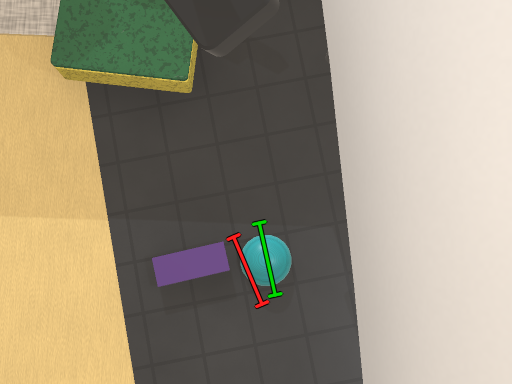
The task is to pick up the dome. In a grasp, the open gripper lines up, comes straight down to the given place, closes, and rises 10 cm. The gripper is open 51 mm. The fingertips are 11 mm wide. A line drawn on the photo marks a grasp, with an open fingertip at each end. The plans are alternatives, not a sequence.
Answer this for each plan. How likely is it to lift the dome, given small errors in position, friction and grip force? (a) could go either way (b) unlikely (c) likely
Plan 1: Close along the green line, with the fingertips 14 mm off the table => b
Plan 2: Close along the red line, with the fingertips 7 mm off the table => b
